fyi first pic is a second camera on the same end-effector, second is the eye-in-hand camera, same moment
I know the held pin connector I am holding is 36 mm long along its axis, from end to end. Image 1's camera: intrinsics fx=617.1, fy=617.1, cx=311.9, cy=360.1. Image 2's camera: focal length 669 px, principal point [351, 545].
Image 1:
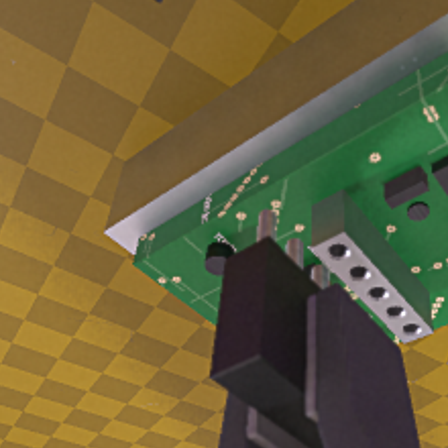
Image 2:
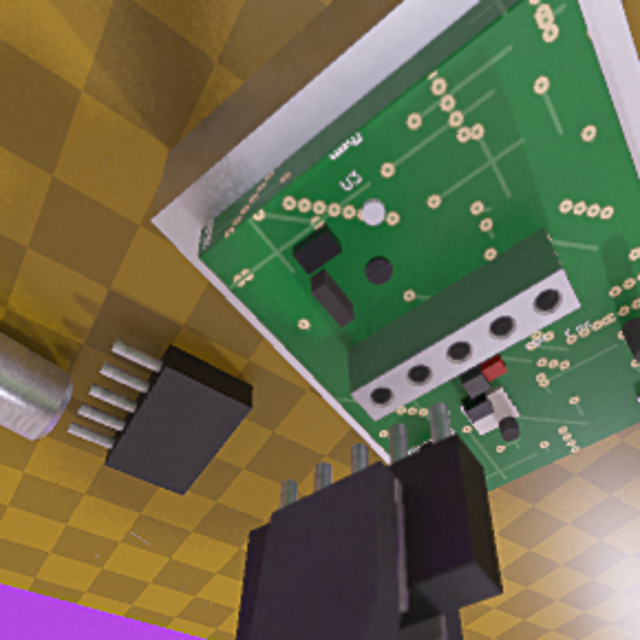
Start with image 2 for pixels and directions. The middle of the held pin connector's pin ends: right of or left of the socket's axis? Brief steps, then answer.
Leading end at [359, 449], socket at [459, 352]
Gap along the axis ≈ 9.4 mm
Pushed straight in, it lands at [356, 414]
Its miss has a component of 111.2 px left
Scale that way ≈ 5.65 px/mm
Offset = 111.2 / 5.65 = 19.7 mm
So: Left
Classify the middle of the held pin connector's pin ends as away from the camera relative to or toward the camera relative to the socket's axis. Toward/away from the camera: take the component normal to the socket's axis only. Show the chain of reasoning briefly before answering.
Image 2: leading end at [359, 449], socket at [459, 352]
Image 1: leading end at [320, 270], socket at [377, 294]
Let g be the gap along the axis, d the offset away from image 2's camera, and s the offset to the right in image 2
s ≈ -19.7 mm
In image 2 it looks 11.1 mm out along the axis: 0.62 g + 0.78 d + 0.1 s = 11.1
In image 1 it looks -10.7 mm across the axis (right is positive): -1.0 d + 0.06 s = -10.7
Solving: g = 9.1 mm, d = 9.5 mm
So: Away
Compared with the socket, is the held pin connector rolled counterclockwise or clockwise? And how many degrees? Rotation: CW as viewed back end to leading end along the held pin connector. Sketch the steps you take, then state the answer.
Across its leading end, its midline runs from [283, 488] to [446, 406]
Matched to the socket, that would run from [283, 488] to [446, 406]
So it's rolled about 0°
So: 0°
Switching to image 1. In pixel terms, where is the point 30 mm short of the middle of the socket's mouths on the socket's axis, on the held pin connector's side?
[384, 411]
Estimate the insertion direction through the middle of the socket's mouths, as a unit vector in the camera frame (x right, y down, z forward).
[0.01, -0.83, 0.56]
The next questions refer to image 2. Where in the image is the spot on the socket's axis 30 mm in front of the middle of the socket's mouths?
[491, 482]
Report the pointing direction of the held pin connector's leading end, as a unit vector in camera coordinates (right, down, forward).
[0.01, -0.79, 0.61]
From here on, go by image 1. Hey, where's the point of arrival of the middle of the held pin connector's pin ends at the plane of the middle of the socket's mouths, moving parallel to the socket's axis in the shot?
[320, 235]
